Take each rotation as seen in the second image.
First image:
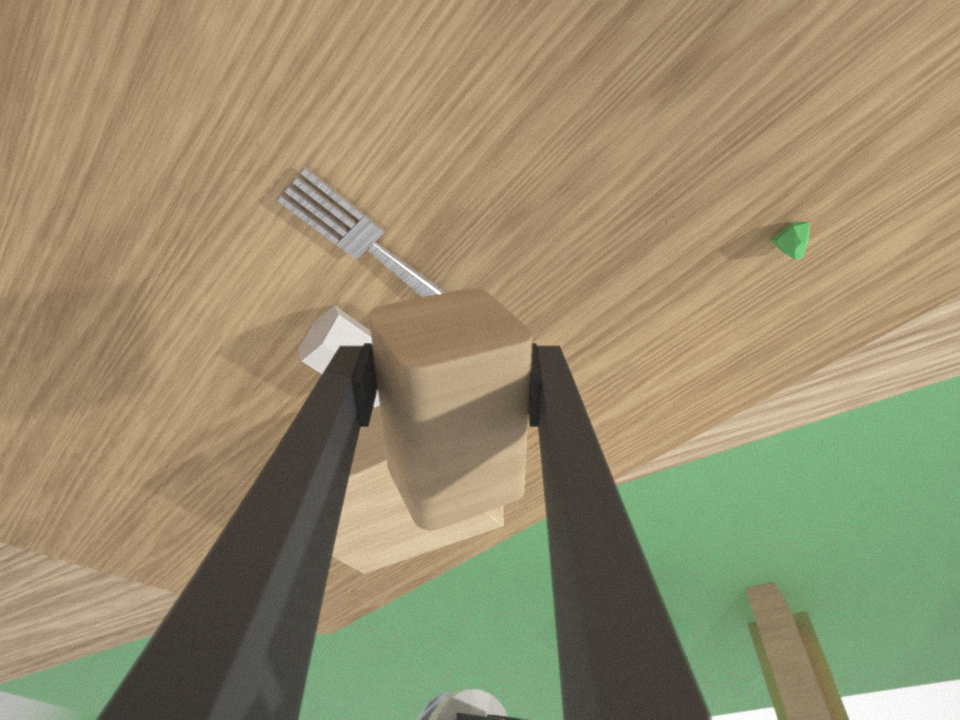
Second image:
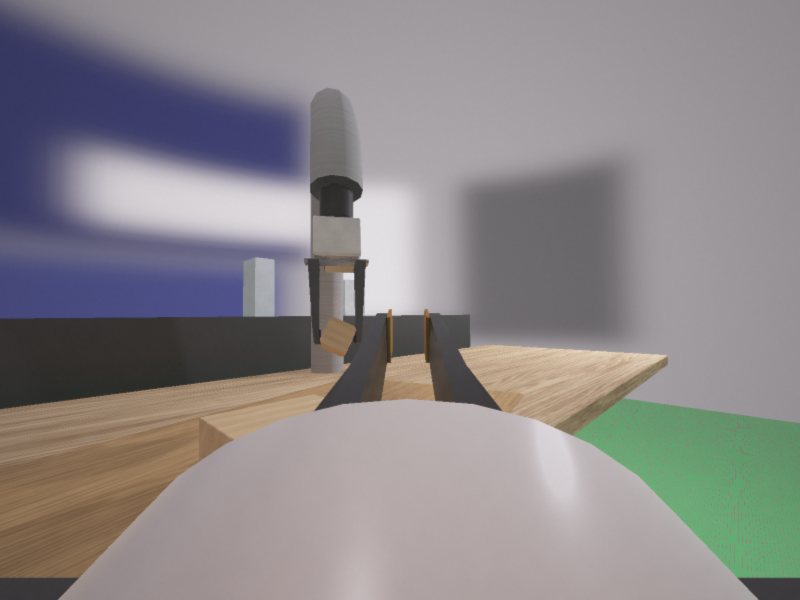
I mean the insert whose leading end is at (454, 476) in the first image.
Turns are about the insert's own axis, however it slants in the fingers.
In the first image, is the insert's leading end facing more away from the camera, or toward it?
Away
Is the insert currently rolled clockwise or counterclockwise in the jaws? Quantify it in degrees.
Clockwise, 26 degrees
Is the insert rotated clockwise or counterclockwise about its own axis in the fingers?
Clockwise
